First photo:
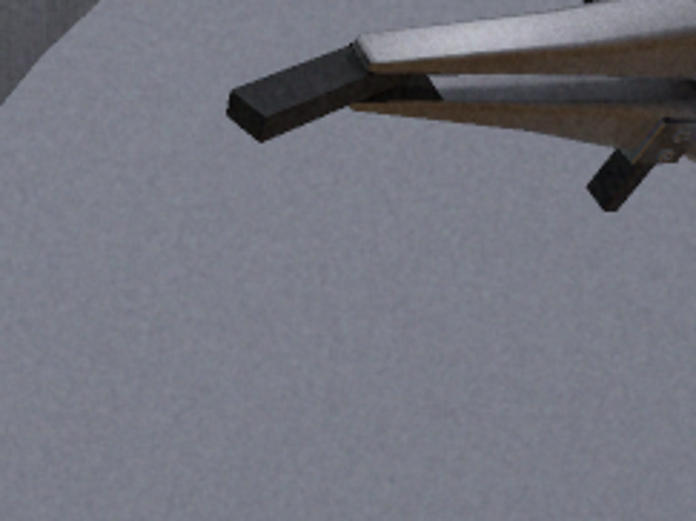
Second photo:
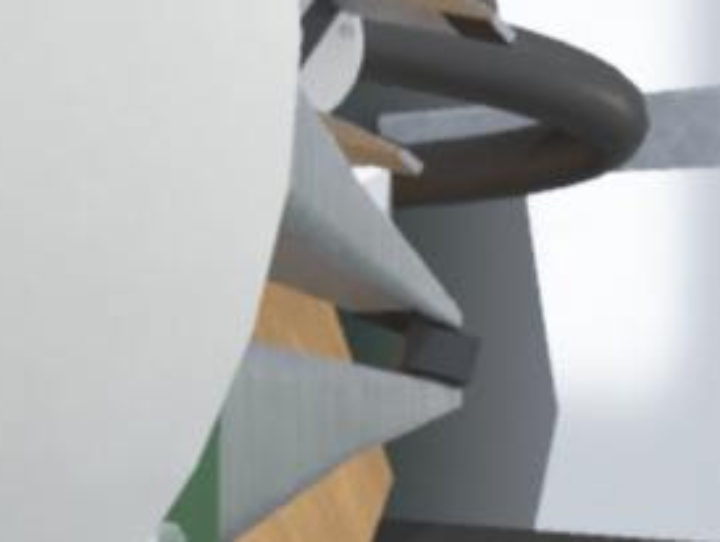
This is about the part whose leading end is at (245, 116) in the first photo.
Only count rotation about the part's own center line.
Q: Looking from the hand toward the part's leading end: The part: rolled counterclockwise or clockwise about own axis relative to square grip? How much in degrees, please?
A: 13° clockwise
